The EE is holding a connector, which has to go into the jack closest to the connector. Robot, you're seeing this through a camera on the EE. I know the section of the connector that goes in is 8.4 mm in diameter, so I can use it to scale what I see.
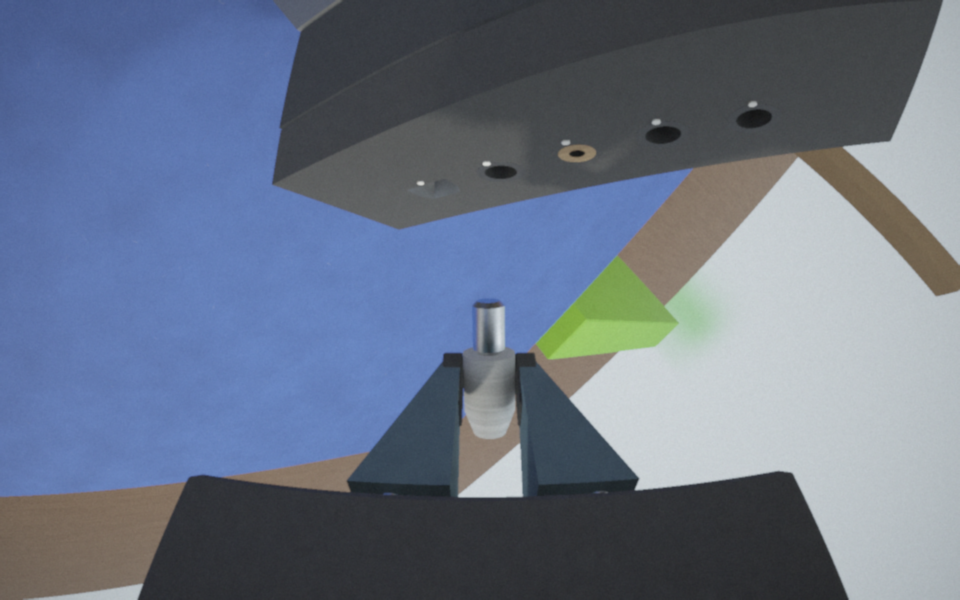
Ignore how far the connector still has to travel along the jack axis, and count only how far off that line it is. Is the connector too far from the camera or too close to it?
Too close to the camera, by 1 mm.

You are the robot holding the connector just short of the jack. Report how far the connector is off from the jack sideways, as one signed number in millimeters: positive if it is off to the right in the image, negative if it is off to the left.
-4 mm

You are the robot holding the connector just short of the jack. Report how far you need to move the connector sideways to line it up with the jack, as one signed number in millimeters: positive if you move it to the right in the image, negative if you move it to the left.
+4 mm

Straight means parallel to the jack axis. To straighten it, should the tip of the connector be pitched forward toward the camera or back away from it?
The tip should be pitched back away from the camera.

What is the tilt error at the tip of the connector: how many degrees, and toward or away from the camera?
20.8° toward the camera

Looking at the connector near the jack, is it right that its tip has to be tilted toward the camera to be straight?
No
